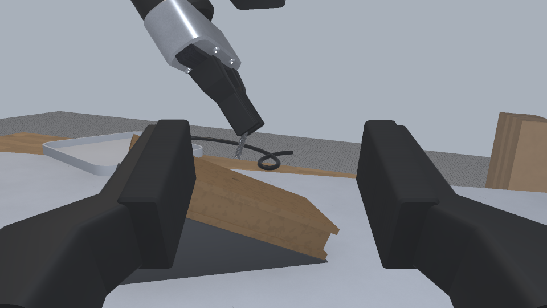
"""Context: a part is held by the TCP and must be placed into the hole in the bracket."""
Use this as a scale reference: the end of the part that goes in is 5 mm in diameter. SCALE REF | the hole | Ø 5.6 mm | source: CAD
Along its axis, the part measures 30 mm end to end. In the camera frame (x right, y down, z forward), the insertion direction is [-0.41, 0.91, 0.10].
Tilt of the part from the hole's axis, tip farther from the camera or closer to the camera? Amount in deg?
Hard to tell from this view: probably between 18° closer and 14° farther. I'd look again from closer, or from another side.
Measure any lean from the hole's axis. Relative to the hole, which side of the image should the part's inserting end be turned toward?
Left
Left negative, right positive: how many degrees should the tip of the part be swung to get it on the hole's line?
-7°
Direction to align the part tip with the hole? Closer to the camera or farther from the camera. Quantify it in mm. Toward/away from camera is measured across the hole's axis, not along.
Can't tell exactly from this view: probably between 8.0 mm closer and 6.0 mm farther. I'd look again from closer, or from another side.
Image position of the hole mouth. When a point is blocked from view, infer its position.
(236, 179)
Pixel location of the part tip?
(237, 158)
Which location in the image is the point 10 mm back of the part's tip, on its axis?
(241, 144)
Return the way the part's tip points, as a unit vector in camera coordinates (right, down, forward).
[-0.30, 0.95, 0.02]
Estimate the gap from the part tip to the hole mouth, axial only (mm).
13.6
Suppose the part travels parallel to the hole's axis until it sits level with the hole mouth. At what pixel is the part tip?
(228, 176)
